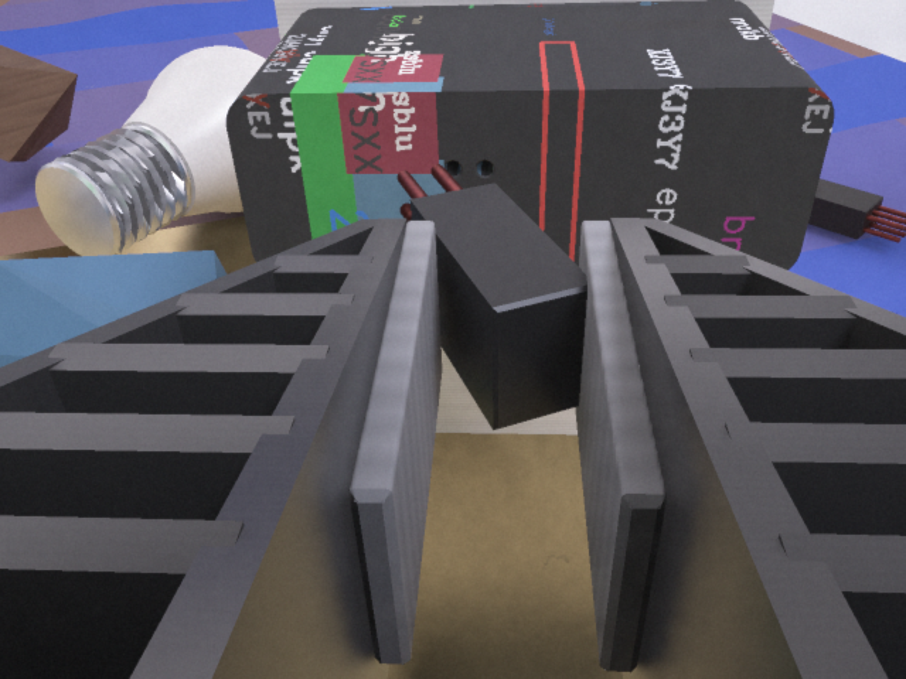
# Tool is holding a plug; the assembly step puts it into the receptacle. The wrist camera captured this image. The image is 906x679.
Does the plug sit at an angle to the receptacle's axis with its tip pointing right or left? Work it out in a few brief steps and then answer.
Tip at (422, 206)
20 mm back along its center line: (500, 306)
If it were straight, that would be at (401, 319)
The difference has a component of 97.3 px right
At about 12.22 px/mm, that's 97.3 / 12.22 = 8.0 mm
Its tail end leans asin(8.0 / 20) = 24° that way, so its tip points left
Answer: left
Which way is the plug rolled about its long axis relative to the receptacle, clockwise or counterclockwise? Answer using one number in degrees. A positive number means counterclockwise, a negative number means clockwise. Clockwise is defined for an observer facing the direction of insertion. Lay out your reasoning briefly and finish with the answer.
Across its tip, its midline runs from (401, 210) to (443, 201)
Matched to the receptacle, that would run from (401, 210) to (443, 201)
So it's rolled about 0°
Answer: 0
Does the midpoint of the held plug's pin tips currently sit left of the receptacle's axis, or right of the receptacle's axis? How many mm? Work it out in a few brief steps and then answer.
Tip at (422, 206), receptacle at (469, 198)
Gap along the axis ≈ 8.1 mm
Pushed straight in, it lands at (429, 171)
Its miss has a component of 43.8 px left
Scale that way ≈ 9.09 px/mm
Offset = 43.8 / 9.09 = 4.8 mm
Answer: 4.8 mm left
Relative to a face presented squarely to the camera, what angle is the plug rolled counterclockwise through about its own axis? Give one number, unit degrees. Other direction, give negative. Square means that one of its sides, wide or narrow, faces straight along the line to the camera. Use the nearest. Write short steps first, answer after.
Across its tip, its midline runs from (401, 210) to (443, 201)
Square to the camera, that would run from (405, 219) to (439, 192)
So it's rolled about 31° clockwise
Answer: -31
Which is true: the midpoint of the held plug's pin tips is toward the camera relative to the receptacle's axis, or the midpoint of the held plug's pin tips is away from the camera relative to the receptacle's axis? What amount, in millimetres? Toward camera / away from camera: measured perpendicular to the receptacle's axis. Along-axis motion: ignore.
2.5 mm toward
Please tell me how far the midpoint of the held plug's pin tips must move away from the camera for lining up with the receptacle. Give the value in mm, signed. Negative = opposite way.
2.5
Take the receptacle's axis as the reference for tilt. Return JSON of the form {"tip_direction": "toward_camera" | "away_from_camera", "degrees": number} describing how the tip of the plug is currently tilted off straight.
{"tip_direction": "away_from_camera", "degrees": 4}
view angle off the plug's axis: 31°
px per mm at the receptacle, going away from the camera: 8.2
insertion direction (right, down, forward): [0.06, -0.59, 0.80]
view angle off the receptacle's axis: 27°
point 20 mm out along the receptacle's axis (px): (460, 297)
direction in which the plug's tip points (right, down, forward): [-0.35, -0.54, 0.77]
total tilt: 24°
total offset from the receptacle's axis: 5.4 mm
